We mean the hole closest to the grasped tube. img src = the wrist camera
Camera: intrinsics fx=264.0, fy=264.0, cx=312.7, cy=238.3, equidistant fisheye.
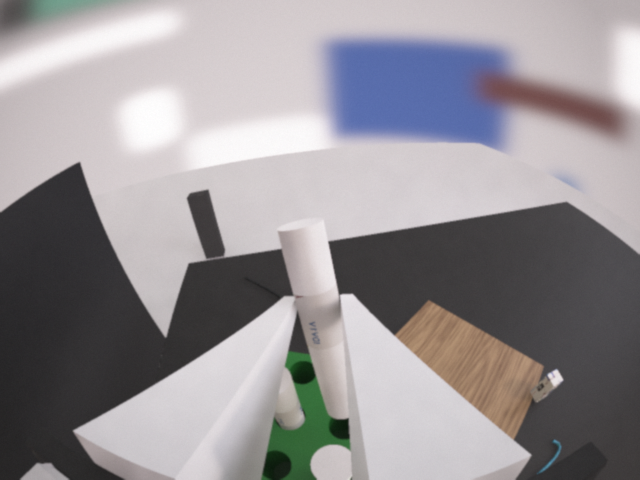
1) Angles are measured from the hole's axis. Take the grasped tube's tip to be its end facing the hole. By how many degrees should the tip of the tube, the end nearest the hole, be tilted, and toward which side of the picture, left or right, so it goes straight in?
9.8° to the left
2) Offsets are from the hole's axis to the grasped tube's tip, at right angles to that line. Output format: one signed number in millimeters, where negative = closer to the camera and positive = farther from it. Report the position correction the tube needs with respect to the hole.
-2.1
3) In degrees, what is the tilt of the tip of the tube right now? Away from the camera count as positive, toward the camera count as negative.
-17.3°
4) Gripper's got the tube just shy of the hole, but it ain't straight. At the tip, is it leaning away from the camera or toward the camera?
Toward
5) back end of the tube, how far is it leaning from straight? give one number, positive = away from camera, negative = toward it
+17.3°
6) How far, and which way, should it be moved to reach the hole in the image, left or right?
1.8 mm right
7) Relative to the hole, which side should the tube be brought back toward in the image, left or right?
Right
